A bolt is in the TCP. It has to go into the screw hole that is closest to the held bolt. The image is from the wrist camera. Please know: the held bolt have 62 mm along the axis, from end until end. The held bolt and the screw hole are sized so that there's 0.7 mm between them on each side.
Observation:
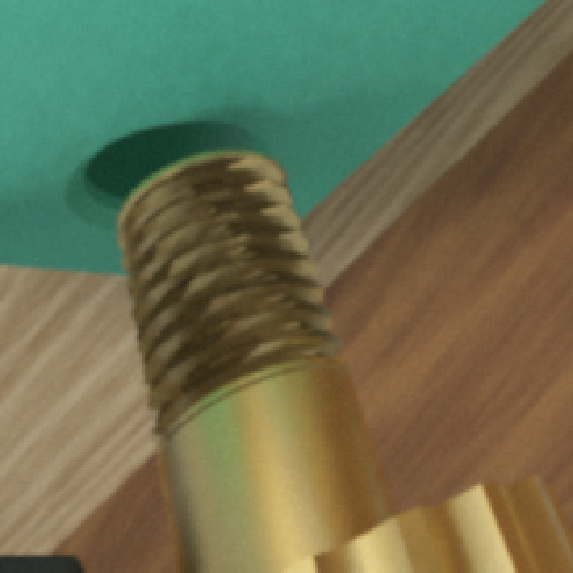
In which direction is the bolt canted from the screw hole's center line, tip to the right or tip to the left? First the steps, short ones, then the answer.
Tip at (203, 197)
30 mm back along its center line: (265, 443)
If it were straight, that would be at (232, 458)
The difference has a component of 34.9 px to the right
At about 10.95 px/mm, that's 34.9 / 10.95 = 3.2 mm
Its tail end leans asin(3.2 / 30) = 6° that way, so its tip points to the left
Answer: left
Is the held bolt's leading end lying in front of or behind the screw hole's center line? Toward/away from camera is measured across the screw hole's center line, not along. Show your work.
Tip at (203, 197), screw hole at (175, 180)
Gap along the axis ≈ 7.9 mm
Pushed straight in, it lands at (197, 144)
Its miss has a component of 32.1 px toward the viewer
Scale that way ≈ 4.36 px/mm
Offset = 32.1 / 4.36 = 7.4 mm
Answer: in front
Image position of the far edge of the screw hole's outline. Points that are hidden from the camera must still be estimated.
(180, 222)
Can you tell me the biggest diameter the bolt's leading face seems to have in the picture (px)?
163
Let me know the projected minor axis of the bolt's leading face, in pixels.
81
